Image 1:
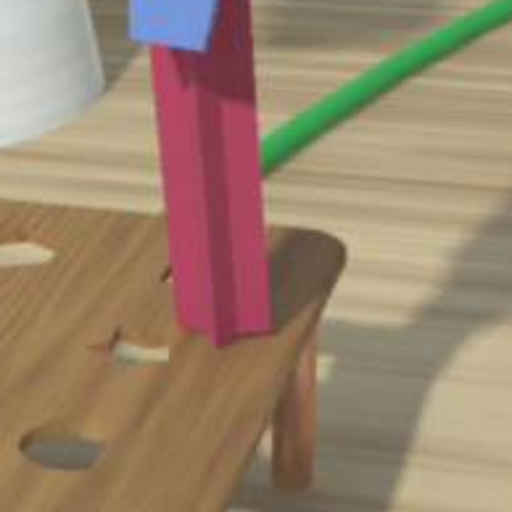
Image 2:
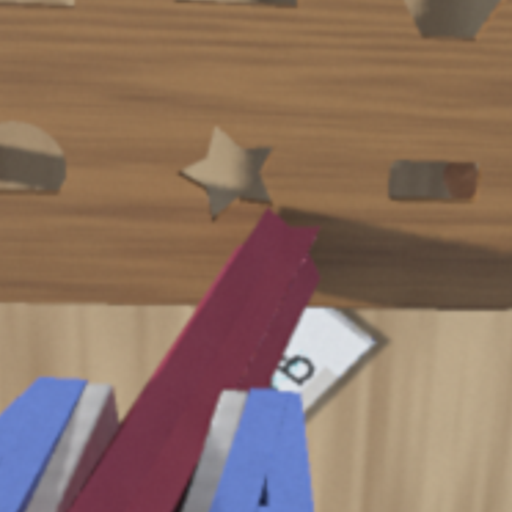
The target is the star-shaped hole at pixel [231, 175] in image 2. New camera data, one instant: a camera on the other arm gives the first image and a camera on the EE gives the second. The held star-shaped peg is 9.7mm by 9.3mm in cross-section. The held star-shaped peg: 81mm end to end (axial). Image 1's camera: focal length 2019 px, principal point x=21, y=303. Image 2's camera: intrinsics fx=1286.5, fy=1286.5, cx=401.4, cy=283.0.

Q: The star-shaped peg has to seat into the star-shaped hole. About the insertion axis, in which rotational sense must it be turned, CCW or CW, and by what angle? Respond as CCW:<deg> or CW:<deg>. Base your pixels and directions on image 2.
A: CW:3.9
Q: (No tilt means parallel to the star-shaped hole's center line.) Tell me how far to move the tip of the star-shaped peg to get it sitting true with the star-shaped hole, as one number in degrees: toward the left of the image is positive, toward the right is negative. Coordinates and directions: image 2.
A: 15.1°
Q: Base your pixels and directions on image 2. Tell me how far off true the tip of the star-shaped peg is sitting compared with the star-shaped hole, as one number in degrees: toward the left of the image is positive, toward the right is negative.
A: -15.1°
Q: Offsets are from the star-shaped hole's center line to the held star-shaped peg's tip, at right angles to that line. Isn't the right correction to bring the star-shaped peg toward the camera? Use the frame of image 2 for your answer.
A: Yes
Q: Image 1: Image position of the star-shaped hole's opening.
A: x=137, y=347
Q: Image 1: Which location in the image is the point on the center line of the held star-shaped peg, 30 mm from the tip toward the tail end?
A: x=206, y=72
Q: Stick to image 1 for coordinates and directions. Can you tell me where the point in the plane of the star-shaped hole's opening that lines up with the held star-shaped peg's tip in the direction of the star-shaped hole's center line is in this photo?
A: x=225, y=332
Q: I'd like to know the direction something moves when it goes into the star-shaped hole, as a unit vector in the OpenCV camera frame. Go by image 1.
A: [0.02, 0.92, 0.40]
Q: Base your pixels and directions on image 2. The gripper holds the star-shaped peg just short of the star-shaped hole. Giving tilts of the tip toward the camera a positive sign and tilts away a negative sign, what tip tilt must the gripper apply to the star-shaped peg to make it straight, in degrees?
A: +3.0°
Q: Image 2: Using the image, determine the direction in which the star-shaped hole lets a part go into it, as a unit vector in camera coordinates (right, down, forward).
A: [-0.14, -0.43, 0.89]
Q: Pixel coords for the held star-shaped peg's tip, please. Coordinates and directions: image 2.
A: x=283, y=249
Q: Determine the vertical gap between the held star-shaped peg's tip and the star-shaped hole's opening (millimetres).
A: 1.4 mm
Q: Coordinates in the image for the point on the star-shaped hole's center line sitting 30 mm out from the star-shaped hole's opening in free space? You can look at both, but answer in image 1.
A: x=136, y=63
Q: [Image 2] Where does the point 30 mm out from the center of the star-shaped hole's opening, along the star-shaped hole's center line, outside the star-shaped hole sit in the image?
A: x=238, y=298
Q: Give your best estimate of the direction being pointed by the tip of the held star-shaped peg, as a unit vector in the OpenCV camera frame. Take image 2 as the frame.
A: [0.13, -0.39, 0.91]
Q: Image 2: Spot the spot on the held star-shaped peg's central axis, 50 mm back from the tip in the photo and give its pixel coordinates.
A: x=140, y=499
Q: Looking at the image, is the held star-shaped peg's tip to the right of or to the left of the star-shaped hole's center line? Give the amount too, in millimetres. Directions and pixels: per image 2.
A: Right, 4.8 mm
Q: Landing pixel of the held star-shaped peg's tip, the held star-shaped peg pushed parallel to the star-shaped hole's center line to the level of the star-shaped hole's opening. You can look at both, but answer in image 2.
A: x=282, y=243
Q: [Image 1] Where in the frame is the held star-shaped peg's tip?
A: x=225, y=320
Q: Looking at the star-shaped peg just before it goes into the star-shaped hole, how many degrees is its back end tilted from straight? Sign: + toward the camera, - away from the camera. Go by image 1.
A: +14.7°
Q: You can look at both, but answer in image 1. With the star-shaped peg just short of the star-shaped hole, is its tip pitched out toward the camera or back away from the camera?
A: Back away from the camera
